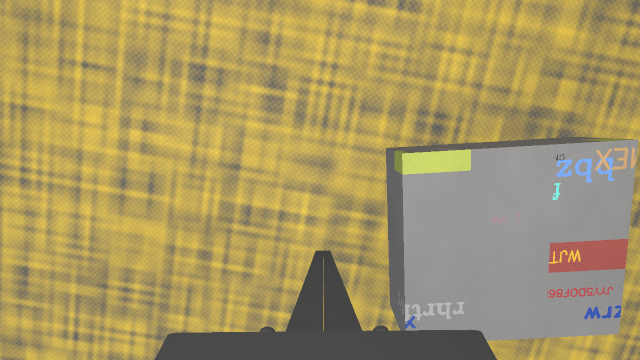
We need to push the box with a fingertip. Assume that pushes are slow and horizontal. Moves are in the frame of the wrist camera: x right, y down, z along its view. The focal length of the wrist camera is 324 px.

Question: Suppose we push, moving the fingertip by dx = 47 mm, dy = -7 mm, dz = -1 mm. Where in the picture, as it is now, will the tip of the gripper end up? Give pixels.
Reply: [423, 241]

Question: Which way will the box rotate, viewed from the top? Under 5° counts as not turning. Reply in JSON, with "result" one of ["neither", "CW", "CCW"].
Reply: {"result": "neither"}

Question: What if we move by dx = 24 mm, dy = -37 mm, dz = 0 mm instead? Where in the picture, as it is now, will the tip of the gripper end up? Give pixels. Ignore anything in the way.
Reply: [373, 176]

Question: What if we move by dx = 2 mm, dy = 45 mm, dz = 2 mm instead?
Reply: [327, 348]
